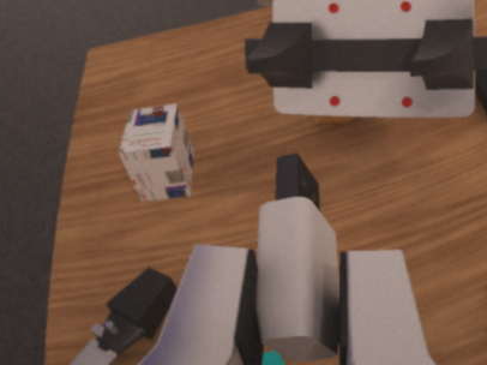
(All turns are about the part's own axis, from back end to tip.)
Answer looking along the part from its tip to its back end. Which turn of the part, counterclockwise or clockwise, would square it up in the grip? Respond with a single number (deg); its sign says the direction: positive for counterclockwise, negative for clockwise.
19

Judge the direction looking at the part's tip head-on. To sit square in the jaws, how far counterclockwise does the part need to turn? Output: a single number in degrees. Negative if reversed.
19

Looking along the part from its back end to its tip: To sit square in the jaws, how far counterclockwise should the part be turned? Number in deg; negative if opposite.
-19

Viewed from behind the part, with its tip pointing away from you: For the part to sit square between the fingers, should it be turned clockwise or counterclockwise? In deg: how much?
Clockwise, 19°
